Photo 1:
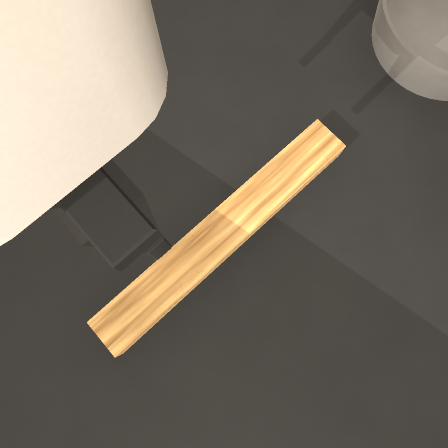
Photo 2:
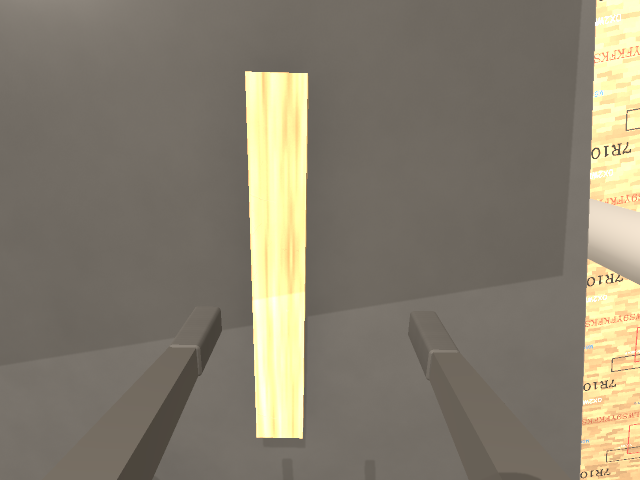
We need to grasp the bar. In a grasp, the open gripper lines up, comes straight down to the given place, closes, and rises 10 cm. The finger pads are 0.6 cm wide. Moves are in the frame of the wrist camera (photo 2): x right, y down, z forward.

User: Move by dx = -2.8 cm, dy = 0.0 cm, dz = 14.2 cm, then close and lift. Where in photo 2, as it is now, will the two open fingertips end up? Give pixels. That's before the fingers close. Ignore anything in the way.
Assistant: [235, 275] and [317, 277]

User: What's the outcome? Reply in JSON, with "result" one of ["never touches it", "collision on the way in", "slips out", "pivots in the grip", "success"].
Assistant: {"result": "success"}

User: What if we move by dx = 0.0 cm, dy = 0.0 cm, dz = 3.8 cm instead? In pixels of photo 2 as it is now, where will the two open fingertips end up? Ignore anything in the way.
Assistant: [246, 299] and [386, 302]

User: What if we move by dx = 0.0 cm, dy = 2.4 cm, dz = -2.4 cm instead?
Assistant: [195, 444] and [432, 448]

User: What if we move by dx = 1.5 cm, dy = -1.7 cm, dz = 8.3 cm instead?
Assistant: [292, 253] and [398, 255]

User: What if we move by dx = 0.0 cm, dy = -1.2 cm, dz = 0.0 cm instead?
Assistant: [221, 277] and [408, 281]

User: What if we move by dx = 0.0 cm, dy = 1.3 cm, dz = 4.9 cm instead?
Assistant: [252, 326] and [381, 329]

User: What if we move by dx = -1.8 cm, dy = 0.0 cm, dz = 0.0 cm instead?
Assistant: [160, 319] and [348, 323]

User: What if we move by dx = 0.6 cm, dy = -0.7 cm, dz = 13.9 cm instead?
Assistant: [285, 264] and [368, 265]

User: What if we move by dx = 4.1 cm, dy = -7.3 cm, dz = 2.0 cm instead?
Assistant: [355, 97] and [513, 100]
